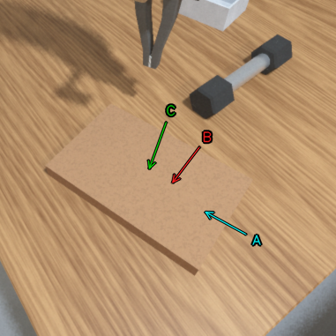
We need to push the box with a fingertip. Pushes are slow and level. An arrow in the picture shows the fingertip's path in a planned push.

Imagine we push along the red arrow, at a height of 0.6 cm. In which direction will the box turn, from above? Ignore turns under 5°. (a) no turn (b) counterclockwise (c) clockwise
c

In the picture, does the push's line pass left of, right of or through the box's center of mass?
Right of it

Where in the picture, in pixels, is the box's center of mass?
(146, 177)

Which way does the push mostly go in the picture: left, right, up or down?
down

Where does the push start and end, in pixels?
From (199, 147) to (172, 182)
